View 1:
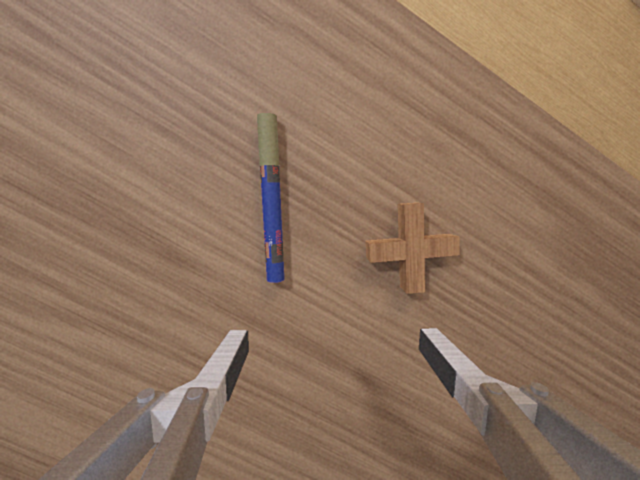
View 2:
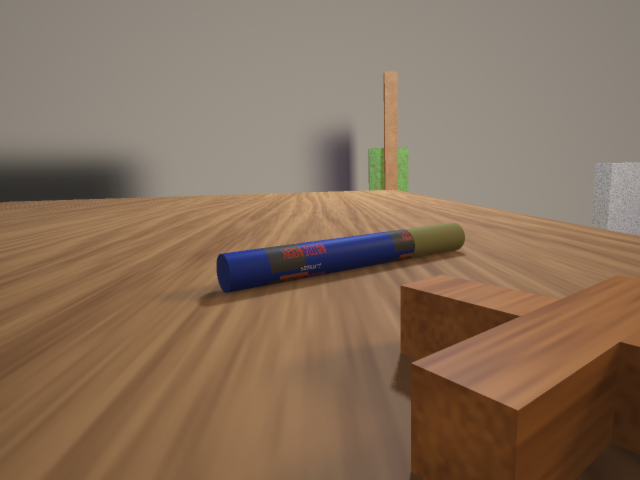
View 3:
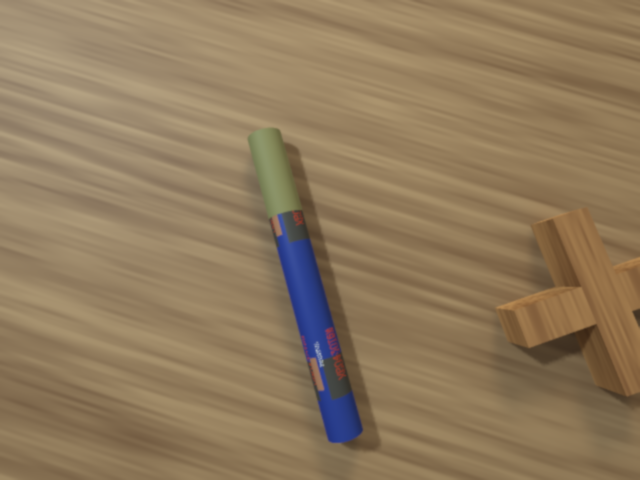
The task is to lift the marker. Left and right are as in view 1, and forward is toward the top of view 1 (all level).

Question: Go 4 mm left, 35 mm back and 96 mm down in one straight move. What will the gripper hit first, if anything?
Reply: Nothing
